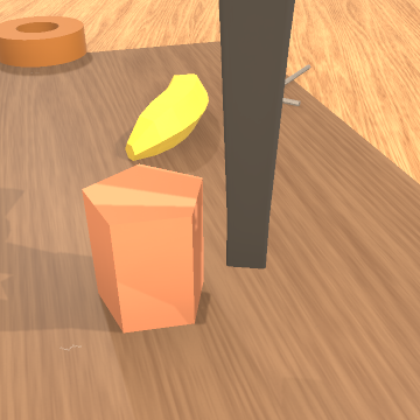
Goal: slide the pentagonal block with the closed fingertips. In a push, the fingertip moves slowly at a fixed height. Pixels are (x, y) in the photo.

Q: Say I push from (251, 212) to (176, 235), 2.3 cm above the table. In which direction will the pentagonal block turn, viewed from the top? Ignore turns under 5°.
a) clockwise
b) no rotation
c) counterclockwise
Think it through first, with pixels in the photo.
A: In the photo, it goes mostly left.
The center of mass is at (149, 248). Projected to the push's height, it's at (149, 243).
The push's line passes through the center of mass.
Pushing left, through the center of mass, slides it with almost no turn.
Answer: b
